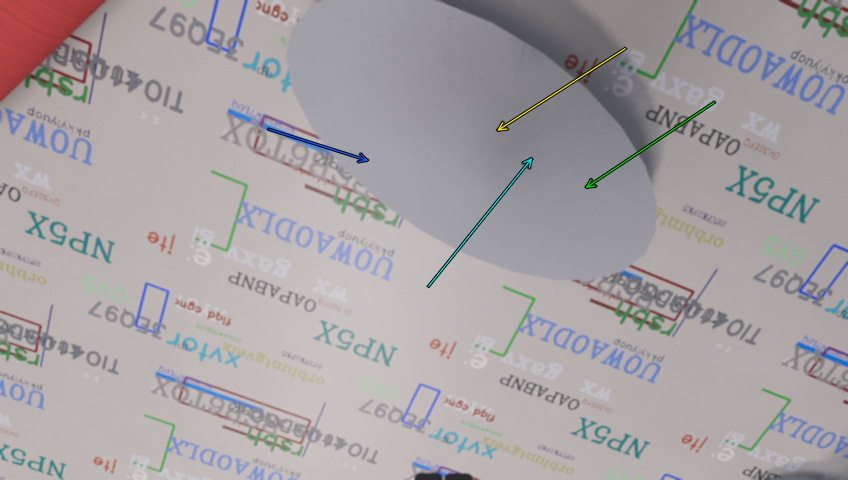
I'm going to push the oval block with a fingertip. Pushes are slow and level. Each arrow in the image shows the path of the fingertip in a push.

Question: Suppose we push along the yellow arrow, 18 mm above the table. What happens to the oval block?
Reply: It slides along with almost no turn.
